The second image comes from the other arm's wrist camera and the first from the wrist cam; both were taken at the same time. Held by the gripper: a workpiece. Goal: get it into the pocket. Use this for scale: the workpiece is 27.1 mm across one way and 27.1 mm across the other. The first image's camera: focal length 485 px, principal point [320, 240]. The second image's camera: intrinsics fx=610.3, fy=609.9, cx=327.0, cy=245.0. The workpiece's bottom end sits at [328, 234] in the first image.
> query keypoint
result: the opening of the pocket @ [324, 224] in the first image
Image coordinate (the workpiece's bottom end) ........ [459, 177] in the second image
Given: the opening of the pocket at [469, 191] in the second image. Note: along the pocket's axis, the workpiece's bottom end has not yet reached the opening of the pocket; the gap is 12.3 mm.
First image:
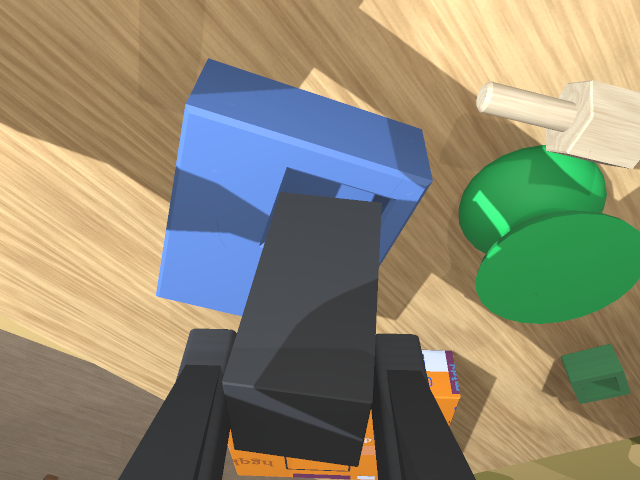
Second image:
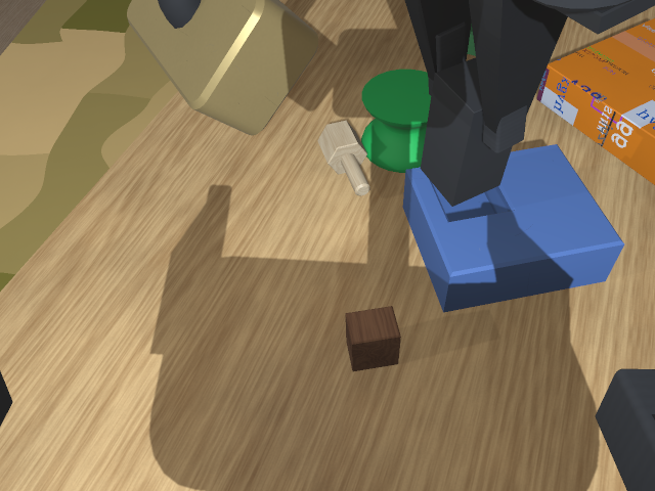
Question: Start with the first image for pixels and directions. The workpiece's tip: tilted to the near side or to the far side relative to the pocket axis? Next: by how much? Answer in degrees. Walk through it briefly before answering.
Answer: If it were straight, the workpiece would be seen about 43° from end-on
It's seen about 42° from end-on
Its tail end leans 43 - 42 = 1° to the near side, so its tip points to the far side
Answer: 1° to the far side
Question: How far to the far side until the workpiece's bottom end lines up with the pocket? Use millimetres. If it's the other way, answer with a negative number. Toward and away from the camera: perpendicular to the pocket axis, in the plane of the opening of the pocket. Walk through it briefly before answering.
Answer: The first image: tip at [328, 234], pocket at [324, 224]
The second image: tip at [459, 177], pocket at [469, 191]
Let g be the gap along the axis, d the offset away from the first image's camera, and s the offset to the right in the first image
s ≈ 1.4 mm
In the first image it looks 2.8 mm out along the axis: 0.67 g + 0.75 d = 2.8
In the second image it looks -6.1 mm across the axis (right is positive): 0.72 d - 0.7 s = -6.1
Solving: g = 12.1 mm, d = -7.1 mm
Answer: 7.1
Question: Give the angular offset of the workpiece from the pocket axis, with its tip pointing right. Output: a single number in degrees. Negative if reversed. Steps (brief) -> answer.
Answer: Tip at [328, 234]
50 mm back along its center line: [301, 392]
If it were straight, that would be at [321, 396]
The difference has a component of 19.5 px left
At about 4.78 px/mm, that's 19.5 / 4.78 = 4.1 mm
Its tail end leans asin(4.1 / 50) = 5° that way, so its tip points right
Answer: 5
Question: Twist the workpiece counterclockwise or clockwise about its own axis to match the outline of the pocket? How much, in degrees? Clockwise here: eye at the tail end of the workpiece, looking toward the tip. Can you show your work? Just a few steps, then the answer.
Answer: Across its tip, its midline runs from [281, 229] to [375, 239]
Matched to the pocket, that would run from [282, 219] to [372, 249]
So it's rolled about 16° counterclockwise
Answer: 16° clockwise
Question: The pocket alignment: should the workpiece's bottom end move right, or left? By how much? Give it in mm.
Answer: 1.4 mm left
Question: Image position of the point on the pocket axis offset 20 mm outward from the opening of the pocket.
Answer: [321, 271]
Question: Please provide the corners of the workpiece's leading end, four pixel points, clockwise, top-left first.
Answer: [280, 191], [381, 202], [370, 273], [281, 262]
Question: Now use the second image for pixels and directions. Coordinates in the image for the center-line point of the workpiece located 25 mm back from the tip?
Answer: [468, 139]
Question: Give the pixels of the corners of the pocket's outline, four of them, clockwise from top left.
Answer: [430, 175], [488, 165], [512, 208], [449, 219]
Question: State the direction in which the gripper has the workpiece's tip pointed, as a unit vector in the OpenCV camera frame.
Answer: [0.02, 0.58, 0.82]
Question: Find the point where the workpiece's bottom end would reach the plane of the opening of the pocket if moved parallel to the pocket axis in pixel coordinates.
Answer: [456, 195]
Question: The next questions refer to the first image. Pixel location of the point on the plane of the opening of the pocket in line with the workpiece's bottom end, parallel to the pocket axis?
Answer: [329, 207]
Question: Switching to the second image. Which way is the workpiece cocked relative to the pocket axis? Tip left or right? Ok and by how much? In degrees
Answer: 2° left
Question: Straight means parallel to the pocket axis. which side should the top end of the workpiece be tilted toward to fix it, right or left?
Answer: left
